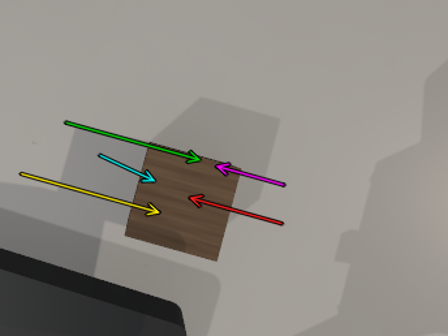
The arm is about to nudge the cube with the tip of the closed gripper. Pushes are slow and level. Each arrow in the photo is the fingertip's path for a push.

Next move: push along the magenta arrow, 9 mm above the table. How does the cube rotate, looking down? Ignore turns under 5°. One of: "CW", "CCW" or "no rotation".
CCW

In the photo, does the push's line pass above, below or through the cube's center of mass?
Above it

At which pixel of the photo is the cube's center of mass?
(179, 196)

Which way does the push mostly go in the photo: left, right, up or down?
left
